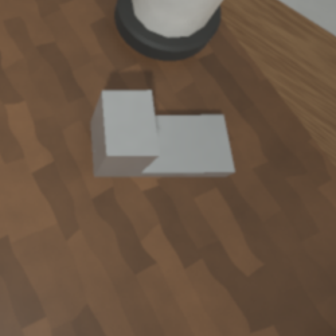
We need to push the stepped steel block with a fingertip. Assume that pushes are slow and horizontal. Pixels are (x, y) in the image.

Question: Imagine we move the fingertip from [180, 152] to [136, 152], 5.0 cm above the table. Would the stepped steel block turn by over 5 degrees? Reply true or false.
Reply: true
